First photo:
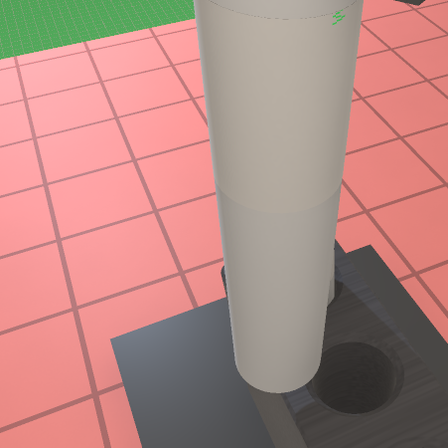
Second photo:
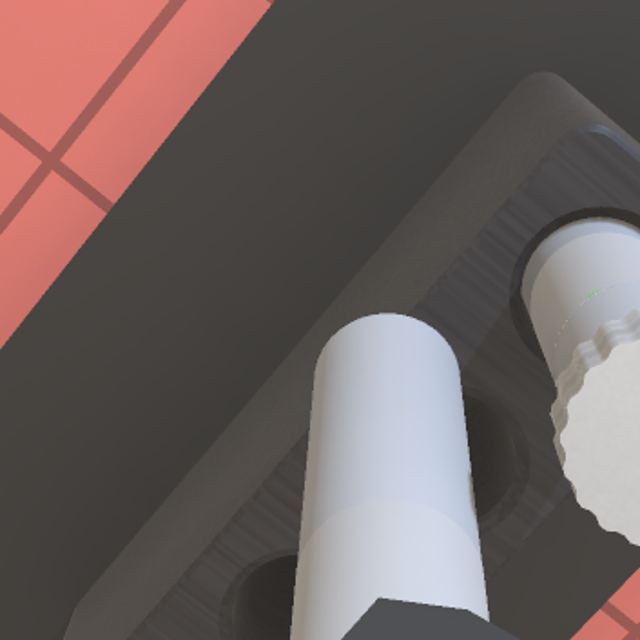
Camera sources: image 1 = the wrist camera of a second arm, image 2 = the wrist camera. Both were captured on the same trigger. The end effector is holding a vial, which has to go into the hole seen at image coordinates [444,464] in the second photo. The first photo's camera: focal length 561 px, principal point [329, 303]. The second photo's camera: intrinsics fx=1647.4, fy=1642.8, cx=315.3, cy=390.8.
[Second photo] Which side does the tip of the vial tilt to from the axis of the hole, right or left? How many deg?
right, 1 deg
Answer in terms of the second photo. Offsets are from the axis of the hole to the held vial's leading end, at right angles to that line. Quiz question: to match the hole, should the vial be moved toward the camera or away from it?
Away from it
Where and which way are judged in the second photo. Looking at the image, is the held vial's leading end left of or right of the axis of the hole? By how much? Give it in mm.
left, 6.9 mm
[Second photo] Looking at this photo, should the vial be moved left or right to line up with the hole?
It should be moved right.
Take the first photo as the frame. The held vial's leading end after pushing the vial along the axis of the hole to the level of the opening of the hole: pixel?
[281, 377]
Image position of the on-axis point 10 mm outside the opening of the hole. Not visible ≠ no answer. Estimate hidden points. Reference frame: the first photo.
[354, 349]
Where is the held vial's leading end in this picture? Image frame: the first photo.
[278, 356]
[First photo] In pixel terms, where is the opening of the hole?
[353, 372]
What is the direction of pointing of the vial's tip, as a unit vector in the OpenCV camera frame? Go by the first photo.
[-0.07, 0.60, 0.80]
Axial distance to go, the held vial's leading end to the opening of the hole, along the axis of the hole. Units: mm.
8.9 mm
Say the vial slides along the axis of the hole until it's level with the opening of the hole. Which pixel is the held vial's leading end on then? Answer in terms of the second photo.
[386, 360]
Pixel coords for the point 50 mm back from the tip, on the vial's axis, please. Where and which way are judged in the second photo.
[389, 552]
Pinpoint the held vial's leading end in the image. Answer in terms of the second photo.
[386, 378]
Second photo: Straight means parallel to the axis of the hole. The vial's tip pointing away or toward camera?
toward
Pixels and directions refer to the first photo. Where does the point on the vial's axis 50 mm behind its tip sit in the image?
[278, 199]
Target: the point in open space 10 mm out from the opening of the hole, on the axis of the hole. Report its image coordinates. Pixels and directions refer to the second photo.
[447, 488]
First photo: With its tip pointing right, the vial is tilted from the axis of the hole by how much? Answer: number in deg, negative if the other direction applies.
-5
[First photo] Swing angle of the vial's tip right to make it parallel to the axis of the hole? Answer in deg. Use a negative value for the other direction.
5
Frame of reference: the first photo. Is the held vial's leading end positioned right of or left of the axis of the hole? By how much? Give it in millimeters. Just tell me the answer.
left, 18.3 mm
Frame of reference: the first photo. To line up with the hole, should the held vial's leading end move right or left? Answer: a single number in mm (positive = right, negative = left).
18.3
